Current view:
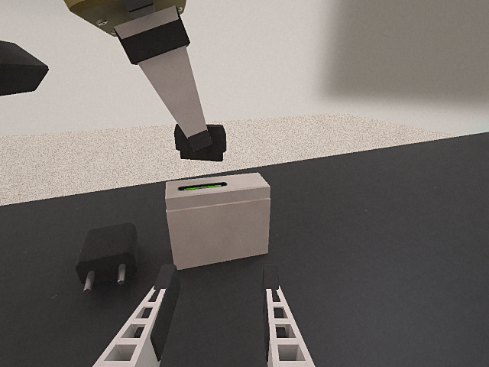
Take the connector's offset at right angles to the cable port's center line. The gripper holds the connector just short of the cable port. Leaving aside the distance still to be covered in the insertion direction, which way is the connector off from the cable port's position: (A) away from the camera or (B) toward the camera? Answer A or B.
A

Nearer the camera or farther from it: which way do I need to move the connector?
Nearer the camera.

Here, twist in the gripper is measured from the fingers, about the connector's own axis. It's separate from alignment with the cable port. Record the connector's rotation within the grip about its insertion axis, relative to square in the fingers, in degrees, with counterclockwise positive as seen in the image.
-27°

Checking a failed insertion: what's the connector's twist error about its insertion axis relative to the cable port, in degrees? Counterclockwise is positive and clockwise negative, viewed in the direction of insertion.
-27°

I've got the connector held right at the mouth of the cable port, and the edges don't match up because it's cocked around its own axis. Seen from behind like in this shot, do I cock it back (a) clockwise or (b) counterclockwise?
b

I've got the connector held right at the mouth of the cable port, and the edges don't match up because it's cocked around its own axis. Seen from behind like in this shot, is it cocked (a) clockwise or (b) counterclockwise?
a
